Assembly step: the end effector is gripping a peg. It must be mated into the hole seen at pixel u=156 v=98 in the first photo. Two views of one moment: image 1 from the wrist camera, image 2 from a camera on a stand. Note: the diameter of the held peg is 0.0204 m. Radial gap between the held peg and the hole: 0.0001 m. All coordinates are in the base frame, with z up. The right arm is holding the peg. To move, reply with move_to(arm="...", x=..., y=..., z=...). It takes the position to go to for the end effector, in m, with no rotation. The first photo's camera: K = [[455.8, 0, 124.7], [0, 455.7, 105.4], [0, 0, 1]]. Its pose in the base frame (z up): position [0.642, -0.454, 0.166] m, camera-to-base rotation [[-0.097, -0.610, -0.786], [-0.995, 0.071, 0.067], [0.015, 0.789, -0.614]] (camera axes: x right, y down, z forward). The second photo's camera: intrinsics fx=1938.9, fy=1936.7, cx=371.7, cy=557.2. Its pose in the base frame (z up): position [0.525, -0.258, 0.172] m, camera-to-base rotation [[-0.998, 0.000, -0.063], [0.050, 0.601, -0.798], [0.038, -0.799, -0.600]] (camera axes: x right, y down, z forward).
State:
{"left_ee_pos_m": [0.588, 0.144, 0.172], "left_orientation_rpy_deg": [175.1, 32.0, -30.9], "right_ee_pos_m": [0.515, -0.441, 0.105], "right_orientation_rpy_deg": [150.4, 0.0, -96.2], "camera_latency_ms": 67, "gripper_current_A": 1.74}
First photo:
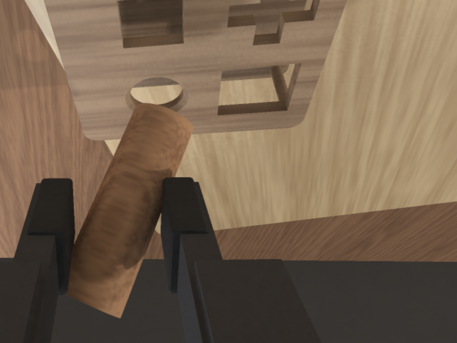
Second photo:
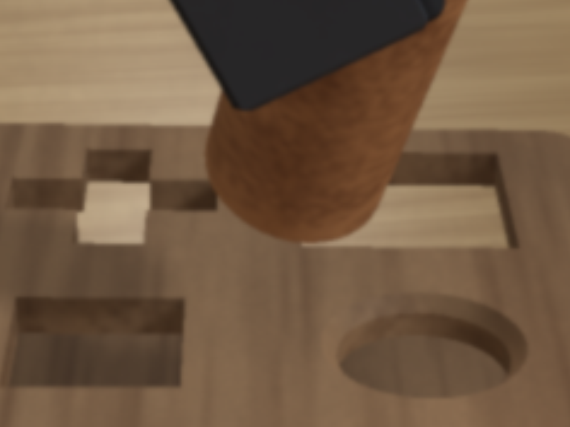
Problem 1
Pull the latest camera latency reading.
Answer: 67 ms
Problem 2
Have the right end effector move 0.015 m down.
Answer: move_to(arm="right", x=0.515, y=-0.441, z=0.090)
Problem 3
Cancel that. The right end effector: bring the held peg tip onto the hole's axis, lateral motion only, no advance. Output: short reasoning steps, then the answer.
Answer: Now at [0.515, -0.441, 0.105]
Move by [-0.015, 0.002, 0.000]
x: 0.515 - 0.015 = 0.500
y: -0.441 + 0.002 = -0.439
z: 0.105 + 0.000 = 0.105
Answer: move_to(arm="right", x=0.500, y=-0.439, z=0.105)
